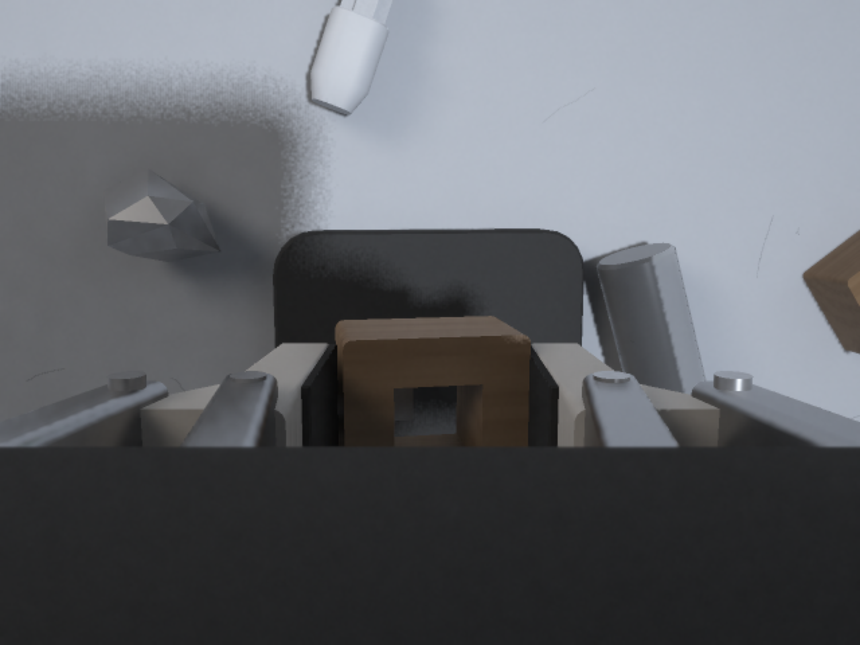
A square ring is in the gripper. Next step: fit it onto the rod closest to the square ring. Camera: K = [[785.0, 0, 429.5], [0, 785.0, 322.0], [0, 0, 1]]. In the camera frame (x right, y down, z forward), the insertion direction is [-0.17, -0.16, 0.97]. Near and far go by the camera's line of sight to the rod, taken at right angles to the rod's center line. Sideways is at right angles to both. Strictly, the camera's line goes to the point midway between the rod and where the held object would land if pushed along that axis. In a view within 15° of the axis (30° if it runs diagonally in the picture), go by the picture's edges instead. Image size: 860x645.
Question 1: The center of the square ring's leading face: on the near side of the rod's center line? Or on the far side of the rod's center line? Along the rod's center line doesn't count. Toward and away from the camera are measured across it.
Near side

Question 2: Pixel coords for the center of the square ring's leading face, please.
(418, 398)

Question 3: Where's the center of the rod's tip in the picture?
(393, 401)

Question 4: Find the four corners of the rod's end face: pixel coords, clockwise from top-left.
(372, 382), (413, 380), (413, 420), (373, 422)

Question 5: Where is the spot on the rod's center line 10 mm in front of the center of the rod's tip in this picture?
(399, 414)

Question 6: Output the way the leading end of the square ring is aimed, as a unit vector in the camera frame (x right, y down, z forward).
[-0.18, -0.16, 0.97]

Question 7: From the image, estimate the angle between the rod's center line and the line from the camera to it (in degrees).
17°

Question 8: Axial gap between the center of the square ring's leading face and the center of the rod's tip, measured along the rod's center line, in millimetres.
18.1 mm

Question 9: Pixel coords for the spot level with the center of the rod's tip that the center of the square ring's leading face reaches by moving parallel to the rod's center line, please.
(404, 376)

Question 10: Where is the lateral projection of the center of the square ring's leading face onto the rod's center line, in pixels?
(405, 426)
